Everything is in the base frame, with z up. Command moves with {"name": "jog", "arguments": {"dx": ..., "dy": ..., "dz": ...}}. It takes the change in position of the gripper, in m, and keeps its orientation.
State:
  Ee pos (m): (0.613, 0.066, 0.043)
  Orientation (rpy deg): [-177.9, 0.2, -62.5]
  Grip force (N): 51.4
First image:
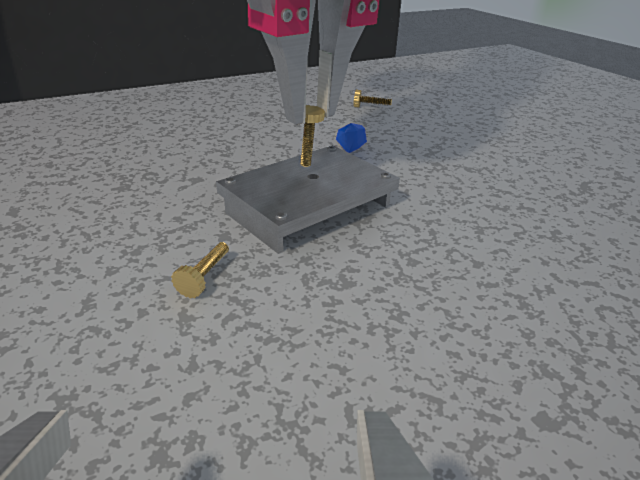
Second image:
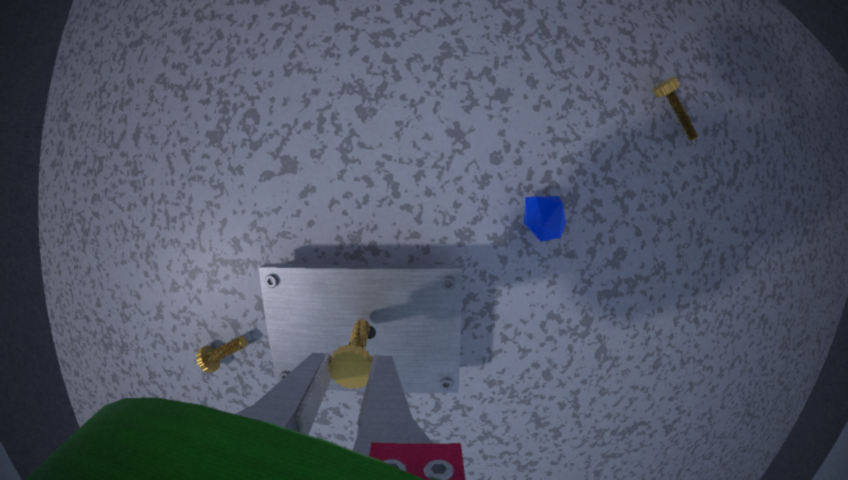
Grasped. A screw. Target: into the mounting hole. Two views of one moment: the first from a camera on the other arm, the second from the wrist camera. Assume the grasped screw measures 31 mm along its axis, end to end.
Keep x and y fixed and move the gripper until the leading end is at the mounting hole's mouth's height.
{"name": "jog", "arguments": {"dx": 0.000, "dy": 0.000, "dz": -0.006}}
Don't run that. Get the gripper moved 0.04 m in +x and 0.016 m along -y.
{"name": "jog", "arguments": {"dx": 0.040, "dy": -0.016, "dz": 0.000}}
